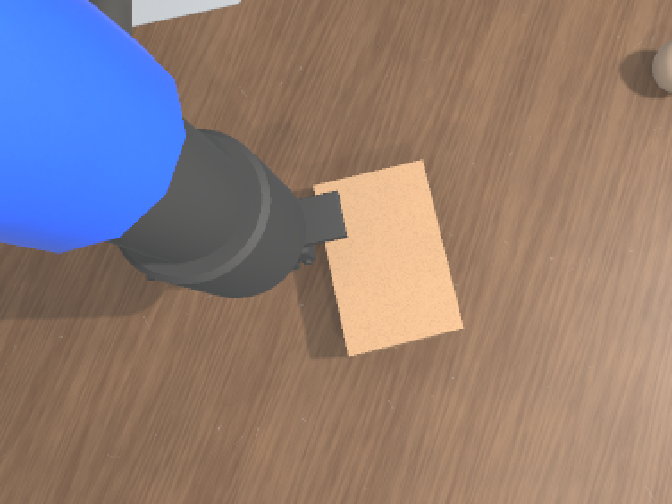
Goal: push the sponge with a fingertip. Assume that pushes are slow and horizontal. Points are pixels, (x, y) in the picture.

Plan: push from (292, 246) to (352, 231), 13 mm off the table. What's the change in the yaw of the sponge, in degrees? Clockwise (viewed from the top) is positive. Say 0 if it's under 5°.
16
